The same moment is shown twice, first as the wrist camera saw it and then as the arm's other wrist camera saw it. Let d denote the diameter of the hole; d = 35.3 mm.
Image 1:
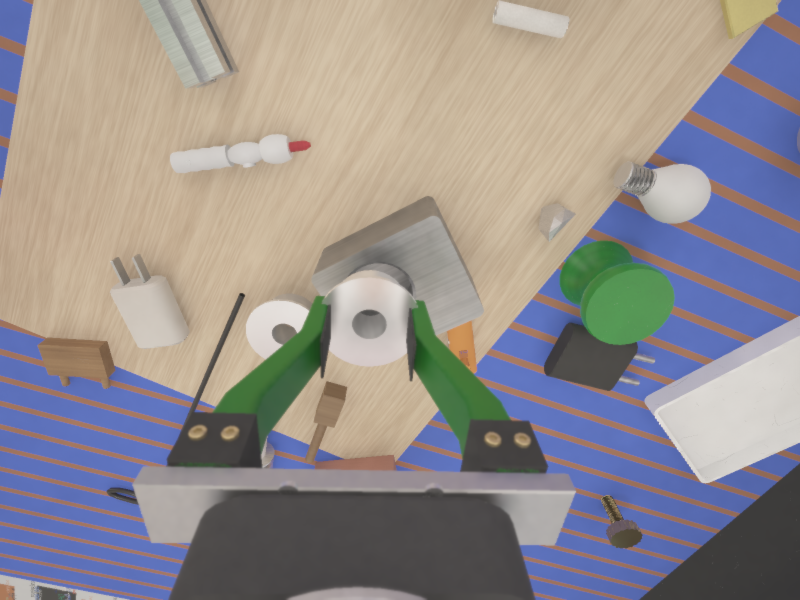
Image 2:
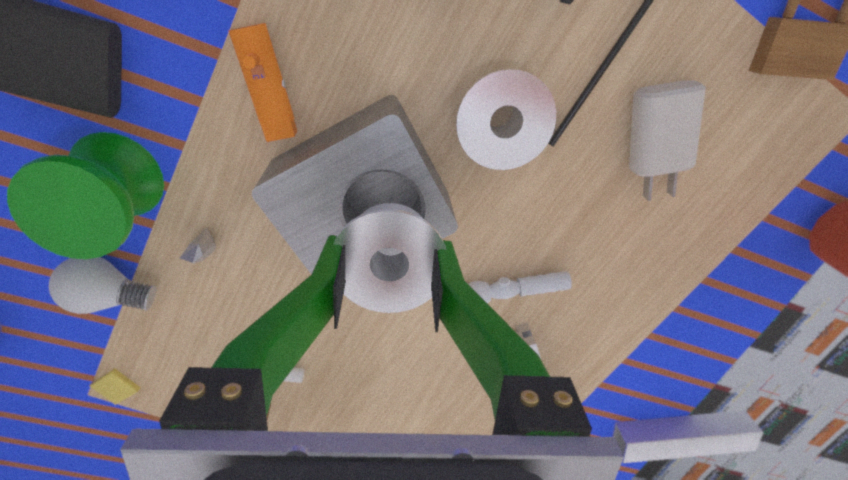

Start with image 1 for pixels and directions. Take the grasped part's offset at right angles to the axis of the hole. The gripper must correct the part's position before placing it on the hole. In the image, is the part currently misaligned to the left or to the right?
To the left
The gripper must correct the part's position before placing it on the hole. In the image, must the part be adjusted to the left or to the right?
To the right
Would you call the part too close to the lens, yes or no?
Yes
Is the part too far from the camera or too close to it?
Too close to the camera, by 5 mm.
